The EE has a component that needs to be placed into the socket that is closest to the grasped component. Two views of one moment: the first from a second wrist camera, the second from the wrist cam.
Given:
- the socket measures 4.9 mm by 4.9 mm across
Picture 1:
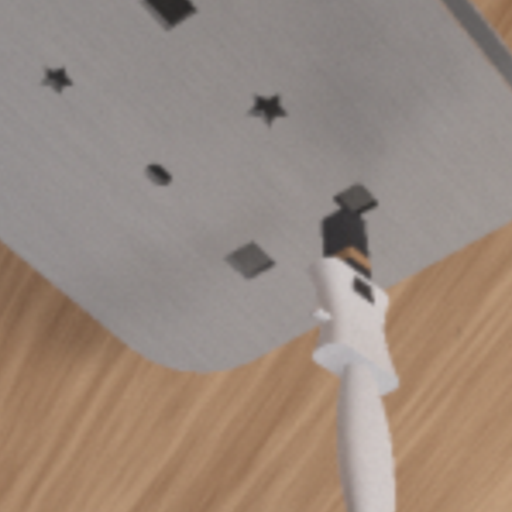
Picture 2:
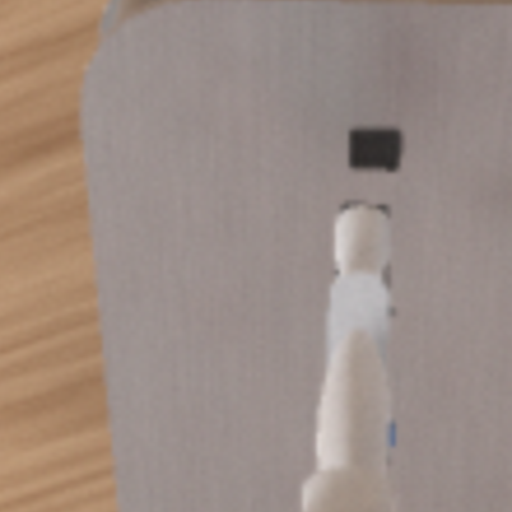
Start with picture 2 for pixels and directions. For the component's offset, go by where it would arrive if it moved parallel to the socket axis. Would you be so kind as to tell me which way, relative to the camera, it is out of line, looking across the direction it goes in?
Away from the camera
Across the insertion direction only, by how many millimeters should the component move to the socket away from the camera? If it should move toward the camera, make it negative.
-3.1 mm
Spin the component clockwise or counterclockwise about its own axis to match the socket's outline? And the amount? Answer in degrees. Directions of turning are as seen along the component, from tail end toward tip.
Can't tell exactly from this view: somewhere between 14 deg clockwise and 15 deg counterclockwise. I'd look again from closer, or from another side.
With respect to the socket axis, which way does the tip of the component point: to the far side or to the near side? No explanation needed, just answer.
far side
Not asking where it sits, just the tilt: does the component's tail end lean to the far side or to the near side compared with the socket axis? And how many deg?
12 deg to the near side
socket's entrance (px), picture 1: [355, 201]
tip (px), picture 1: [343, 220]
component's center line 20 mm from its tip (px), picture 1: [355, 348]
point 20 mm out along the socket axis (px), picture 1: [347, 304]
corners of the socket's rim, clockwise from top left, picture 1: [330, 197], [359, 181], [380, 204], [352, 220]
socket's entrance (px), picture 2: [375, 149]
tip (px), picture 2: [364, 224]
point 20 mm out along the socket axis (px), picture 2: [371, 285]
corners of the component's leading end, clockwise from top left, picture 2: [340, 202], [389, 203], [388, 246], [340, 245]
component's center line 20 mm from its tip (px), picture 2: [359, 331]
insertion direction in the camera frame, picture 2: [0.03, -0.57, 0.82]
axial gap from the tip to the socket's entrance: 7.5 mm
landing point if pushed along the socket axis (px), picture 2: [366, 176]
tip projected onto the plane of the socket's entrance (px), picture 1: [346, 183]
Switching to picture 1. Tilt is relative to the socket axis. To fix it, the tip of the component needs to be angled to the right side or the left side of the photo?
It needs to be angled to the right side.
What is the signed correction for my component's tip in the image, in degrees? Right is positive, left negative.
8°
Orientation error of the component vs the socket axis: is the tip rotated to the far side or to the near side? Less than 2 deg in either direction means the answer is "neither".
near side
